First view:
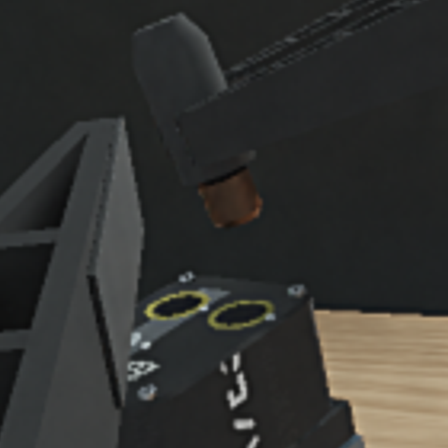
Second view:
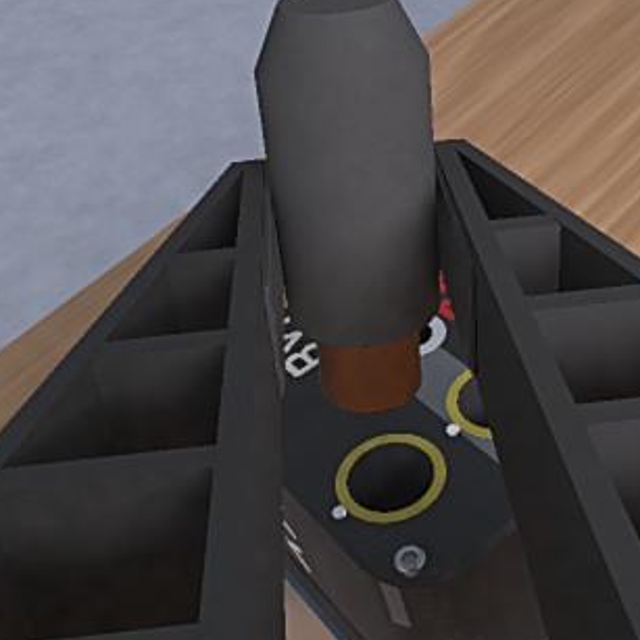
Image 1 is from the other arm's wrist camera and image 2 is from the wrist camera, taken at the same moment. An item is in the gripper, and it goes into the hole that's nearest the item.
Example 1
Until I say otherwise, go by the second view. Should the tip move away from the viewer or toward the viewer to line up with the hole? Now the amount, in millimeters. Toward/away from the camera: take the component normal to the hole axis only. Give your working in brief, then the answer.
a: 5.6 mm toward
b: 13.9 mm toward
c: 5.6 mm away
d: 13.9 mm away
The second view: tip at [372, 393], hole at [390, 476]
The first view: tip at [240, 220], hole at [241, 314]
Let g be the gap along the axis, d the offset away from the second view's camera, and s the offset to the right in the second view
s ≈ 1.0 mm
In the second view it looks 11.2 mm out along the axis: 0.65 g + 0.76 d = 11.2
In the first view it looks 23.2 mm out along the axis: 0.93 g - 0.14 d + 0.35 s = 23.2
Solving: g = 23.7 mm, d = -5.6 mm
Answer: c

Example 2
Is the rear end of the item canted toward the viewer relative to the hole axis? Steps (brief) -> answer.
Tip at [372, 393]
30 mm back along its center line: [353, 188]
If it were straight, that would be at [319, 213]
The difference has a component of 18.9 px away from the viewer
At about 4.76 px/mm, that's 18.9 / 4.76 = 4.0 mm
Its rear end leans asin(4.0 / 30) = 8° that way, so its tip points toward the viewer
Answer: no

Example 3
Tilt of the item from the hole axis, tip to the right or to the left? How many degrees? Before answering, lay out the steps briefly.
Tip at [372, 393]
30 mm back along its center line: [353, 188]
If it were straight, that would be at [319, 213]
The difference has a component of 40.5 px to the right
At about 8.63 px/mm, that's 40.5 / 8.63 = 4.7 mm
Its rear end leans asin(4.7 / 30) = 9° that way, so its tip points to the left
Answer: 9 degrees left

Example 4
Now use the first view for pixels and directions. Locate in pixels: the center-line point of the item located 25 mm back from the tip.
[202, 128]

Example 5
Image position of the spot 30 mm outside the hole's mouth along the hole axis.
[216, 204]

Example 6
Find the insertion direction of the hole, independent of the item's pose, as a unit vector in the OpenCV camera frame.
[0.17, 0.91, 0.38]

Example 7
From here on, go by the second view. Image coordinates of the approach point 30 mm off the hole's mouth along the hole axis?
[347, 334]

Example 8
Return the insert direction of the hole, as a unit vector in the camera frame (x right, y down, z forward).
[0.20, 0.73, 0.65]

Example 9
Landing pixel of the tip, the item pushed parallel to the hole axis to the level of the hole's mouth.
[405, 502]

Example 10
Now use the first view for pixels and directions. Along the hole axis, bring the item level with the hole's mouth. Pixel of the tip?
[258, 305]

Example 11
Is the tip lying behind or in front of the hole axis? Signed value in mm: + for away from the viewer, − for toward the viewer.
3.0

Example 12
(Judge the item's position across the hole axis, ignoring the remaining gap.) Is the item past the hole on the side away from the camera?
Yes
